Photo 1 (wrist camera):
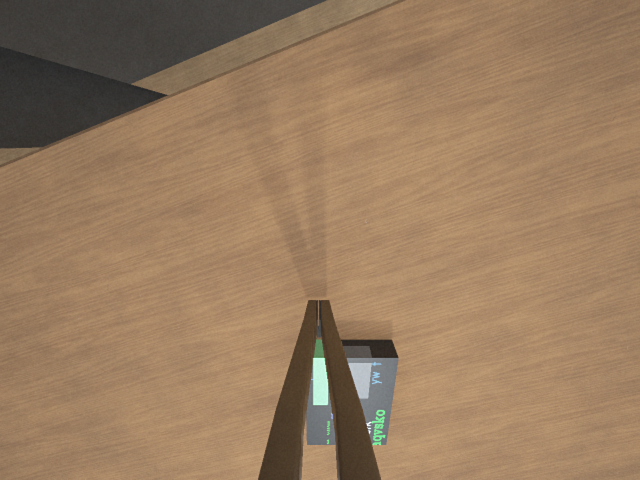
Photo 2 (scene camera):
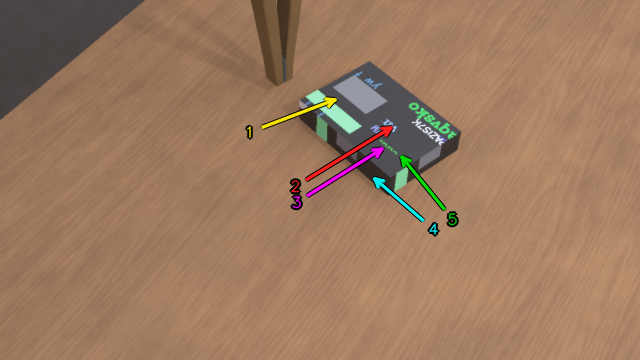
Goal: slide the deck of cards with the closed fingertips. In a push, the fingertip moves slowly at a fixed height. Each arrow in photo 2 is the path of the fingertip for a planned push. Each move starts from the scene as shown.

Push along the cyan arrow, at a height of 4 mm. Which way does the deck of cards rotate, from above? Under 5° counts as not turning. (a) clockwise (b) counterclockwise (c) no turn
a

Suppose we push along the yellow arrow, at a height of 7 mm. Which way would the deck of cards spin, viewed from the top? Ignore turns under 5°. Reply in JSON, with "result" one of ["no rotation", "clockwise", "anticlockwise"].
{"result": "clockwise"}
